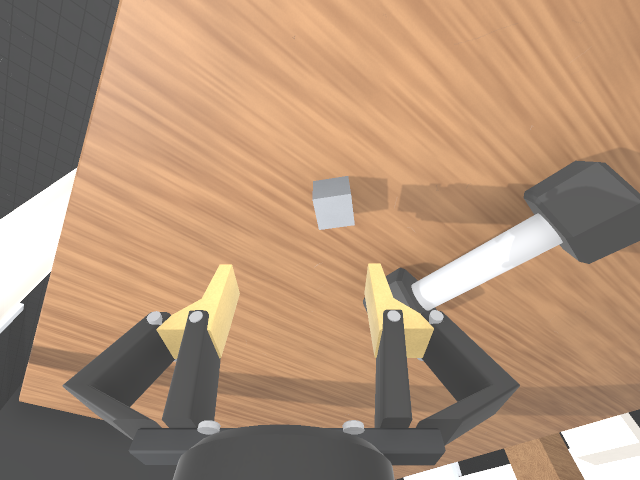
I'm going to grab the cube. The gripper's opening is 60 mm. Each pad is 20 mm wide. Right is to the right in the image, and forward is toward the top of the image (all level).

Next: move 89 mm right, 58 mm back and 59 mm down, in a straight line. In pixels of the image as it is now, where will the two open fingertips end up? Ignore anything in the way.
(387, 275) and (468, 275)

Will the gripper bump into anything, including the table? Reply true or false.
true

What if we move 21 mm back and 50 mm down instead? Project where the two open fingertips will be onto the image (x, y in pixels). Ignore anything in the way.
(259, 245) and (353, 244)

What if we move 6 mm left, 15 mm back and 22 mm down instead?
(239, 268) and (348, 268)

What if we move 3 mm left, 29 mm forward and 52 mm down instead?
(243, 171) and (355, 170)

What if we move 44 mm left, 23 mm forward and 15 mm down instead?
(136, 220) and (269, 219)
